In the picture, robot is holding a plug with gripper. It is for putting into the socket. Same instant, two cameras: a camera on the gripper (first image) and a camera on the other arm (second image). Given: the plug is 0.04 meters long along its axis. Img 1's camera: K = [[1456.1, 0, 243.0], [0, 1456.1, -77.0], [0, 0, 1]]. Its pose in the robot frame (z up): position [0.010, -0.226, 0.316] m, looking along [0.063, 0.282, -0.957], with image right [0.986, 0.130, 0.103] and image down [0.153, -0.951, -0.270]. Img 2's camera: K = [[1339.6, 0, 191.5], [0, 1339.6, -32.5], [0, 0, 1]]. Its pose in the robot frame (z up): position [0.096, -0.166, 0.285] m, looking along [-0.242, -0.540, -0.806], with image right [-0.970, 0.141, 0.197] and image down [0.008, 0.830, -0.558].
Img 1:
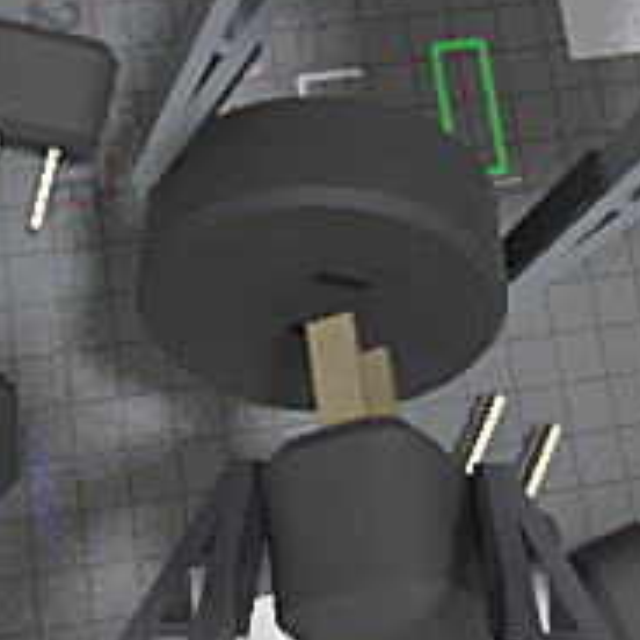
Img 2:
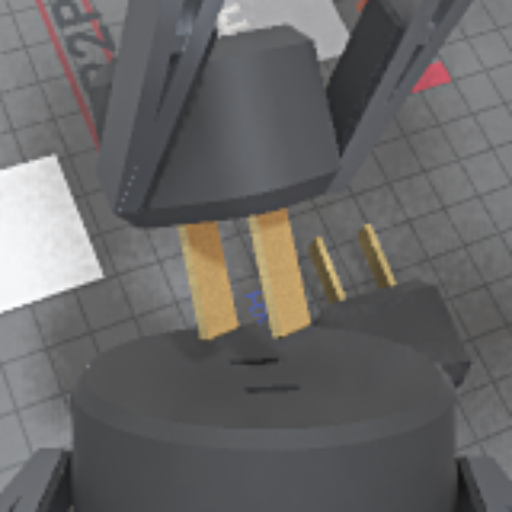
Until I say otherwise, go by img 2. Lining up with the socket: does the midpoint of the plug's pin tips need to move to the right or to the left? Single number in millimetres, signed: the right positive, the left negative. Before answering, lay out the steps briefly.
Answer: Leading end at [255, 334], socket at [263, 375]
Gap along the axis ≈ 6.7 mm
Pushed straight in, it lands at [256, 384]
Its miss has a component of 7.8 px to the left
Scale that way ≈ 7.41 px/mm
Offset = 7.8 / 7.41 = 1.1 mm
Answer: 1.1

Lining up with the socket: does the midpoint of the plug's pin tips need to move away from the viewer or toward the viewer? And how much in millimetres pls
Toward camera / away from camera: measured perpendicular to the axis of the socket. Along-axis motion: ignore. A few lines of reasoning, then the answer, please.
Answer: Img 2: leading end at [255, 334], socket at [263, 375]
Img 1: leading end at [347, 335], socket at [326, 307]
Let g be the gap along the axis, d the offset away from img 2's camera, and s the offset to the right in img 2
s ≈ -1.1 mm
In img 2 it looks 5.2 mm out along the axis: 0.96 g + 0.28 d = 5.2
In img 1 it looks 2.9 mm across the axis (right is positive): -0.46 d - 0.89 s = 2.9
Solving: g = 6.6 mm, d = -4.2 mm
Answer: 4.2 mm away

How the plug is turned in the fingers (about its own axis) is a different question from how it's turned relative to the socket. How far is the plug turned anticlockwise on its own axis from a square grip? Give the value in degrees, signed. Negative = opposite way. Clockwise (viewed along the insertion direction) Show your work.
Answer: Across its leading end, its midline runs from [216, 335] to [297, 332]
Square in the fingers, that would run from [230, 330] to [283, 338]
So it's rolled about 20° anticlockwise
Answer: 20

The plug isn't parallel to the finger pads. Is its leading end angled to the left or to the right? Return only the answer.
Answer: Right

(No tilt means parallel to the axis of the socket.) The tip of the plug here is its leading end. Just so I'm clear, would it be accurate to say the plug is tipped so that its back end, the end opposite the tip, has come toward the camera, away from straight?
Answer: No

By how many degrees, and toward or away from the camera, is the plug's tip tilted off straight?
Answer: 4 degrees, toward the camera.

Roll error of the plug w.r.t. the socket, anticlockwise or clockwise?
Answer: Anticlockwise

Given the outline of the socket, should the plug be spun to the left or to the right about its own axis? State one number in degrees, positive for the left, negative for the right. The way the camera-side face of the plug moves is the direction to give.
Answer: 41
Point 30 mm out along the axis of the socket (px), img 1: [324, 512]
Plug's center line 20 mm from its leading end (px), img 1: [371, 484]
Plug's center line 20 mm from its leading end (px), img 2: [224, 186]
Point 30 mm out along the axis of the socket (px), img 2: [261, 155]
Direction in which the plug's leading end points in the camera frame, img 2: [0.20, 0.98, -0.08]
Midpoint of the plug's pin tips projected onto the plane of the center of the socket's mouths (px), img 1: [347, 294]
